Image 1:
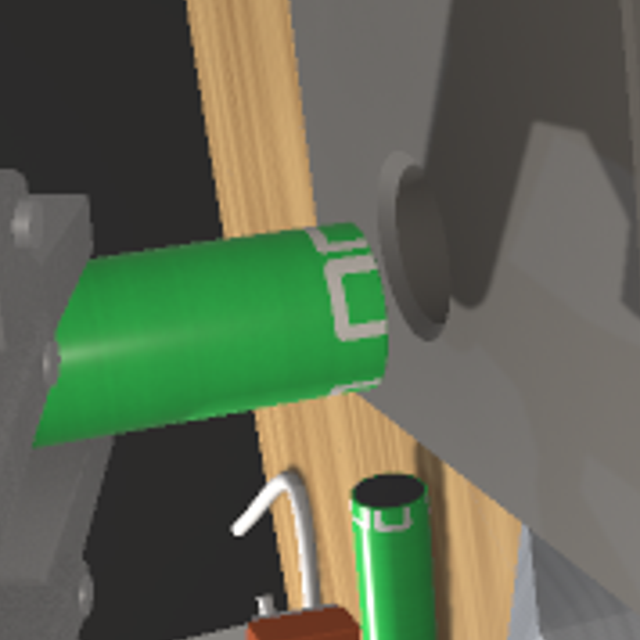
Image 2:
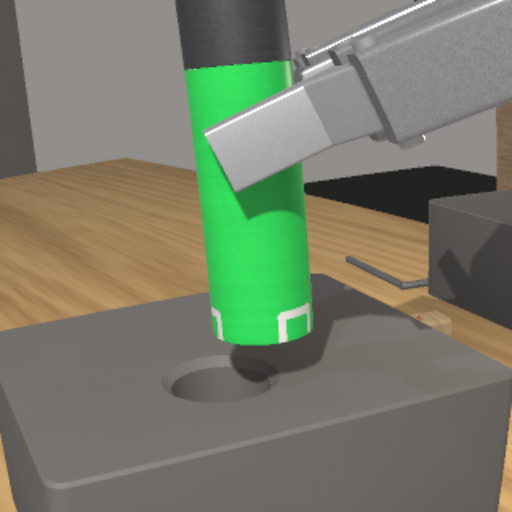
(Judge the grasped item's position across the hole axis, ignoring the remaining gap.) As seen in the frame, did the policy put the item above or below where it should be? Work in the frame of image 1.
Below

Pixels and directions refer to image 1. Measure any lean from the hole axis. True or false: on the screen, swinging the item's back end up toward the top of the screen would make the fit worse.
True

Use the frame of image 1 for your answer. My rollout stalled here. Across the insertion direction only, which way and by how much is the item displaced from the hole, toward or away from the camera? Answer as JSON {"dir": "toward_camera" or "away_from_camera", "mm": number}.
{"dir": "toward_camera", "mm": 7.5}
